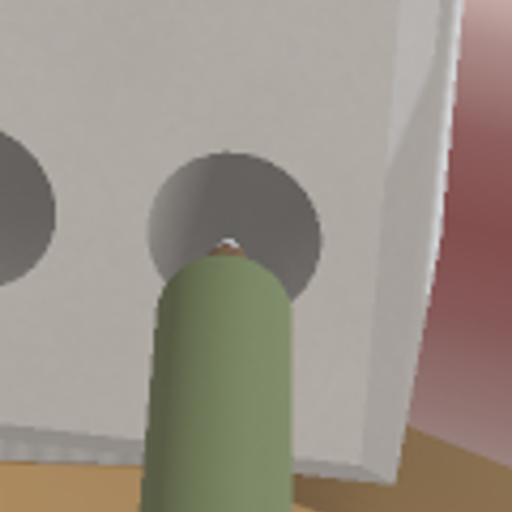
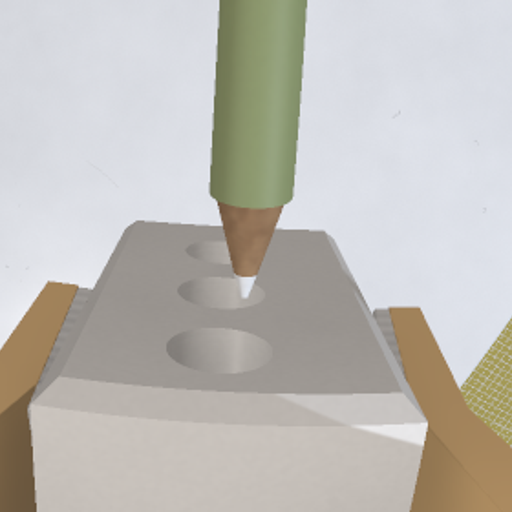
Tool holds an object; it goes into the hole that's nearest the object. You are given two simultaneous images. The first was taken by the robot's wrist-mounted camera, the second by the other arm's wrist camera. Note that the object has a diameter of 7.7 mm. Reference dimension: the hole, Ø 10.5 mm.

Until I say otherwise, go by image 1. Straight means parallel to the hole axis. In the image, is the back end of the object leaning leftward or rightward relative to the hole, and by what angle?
Rightward, 5.7°
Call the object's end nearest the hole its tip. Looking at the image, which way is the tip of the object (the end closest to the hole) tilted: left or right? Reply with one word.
left
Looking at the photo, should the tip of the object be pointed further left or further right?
It should be pointed further right.
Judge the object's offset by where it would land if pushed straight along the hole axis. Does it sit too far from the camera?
No.
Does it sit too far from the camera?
No.
